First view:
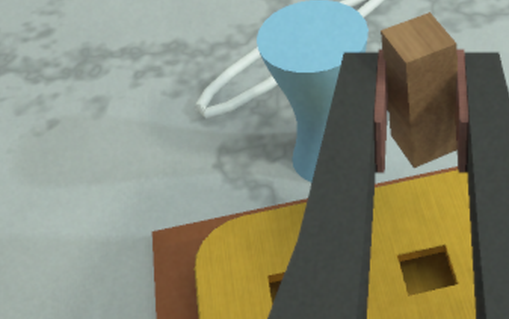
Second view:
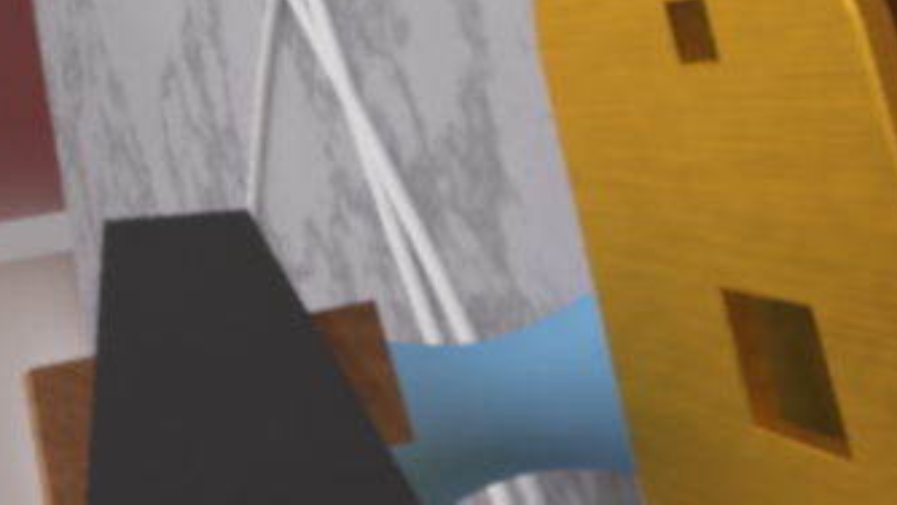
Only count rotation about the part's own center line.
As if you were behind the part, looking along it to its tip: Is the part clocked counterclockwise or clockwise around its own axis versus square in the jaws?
Counterclockwise
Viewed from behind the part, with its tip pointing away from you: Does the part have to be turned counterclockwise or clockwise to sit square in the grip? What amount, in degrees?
28° clockwise
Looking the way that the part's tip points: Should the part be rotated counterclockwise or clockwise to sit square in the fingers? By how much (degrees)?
28° clockwise
